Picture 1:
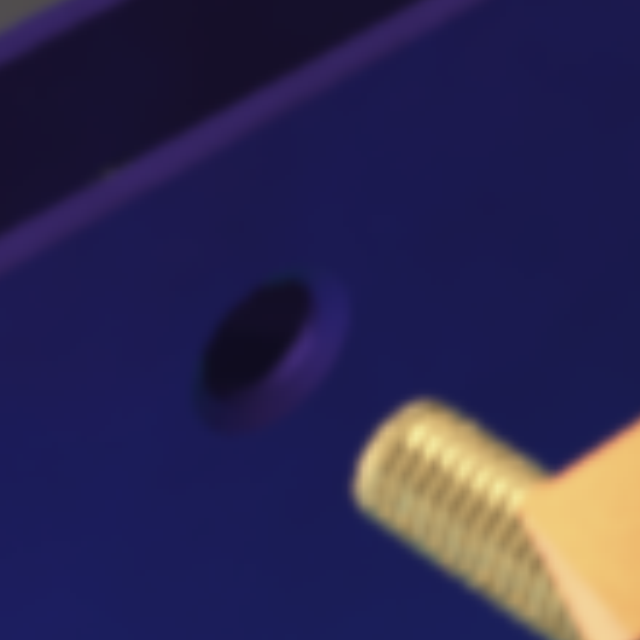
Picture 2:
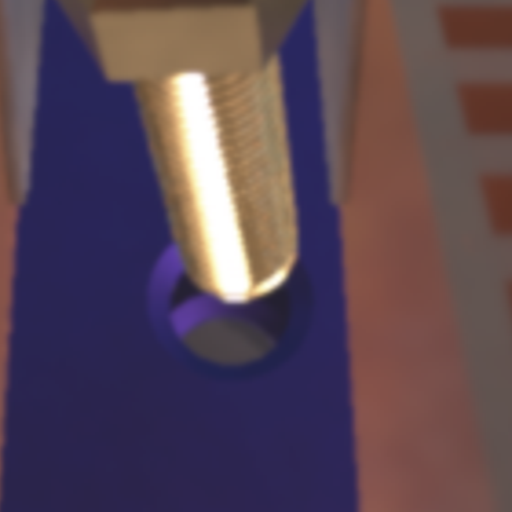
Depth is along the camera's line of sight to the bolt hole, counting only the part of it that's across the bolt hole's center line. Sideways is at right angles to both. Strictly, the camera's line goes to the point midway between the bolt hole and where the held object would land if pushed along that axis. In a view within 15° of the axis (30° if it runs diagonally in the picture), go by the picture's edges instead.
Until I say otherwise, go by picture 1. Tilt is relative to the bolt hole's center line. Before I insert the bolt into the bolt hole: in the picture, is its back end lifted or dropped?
Lifted
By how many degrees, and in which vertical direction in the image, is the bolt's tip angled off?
5° down
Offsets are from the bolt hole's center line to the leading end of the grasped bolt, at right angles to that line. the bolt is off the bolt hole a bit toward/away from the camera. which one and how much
toward, 1.0 mm
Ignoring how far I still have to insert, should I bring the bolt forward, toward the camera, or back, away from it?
I should bring it back.
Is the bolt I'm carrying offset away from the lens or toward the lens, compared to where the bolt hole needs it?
It's offset toward the lens.
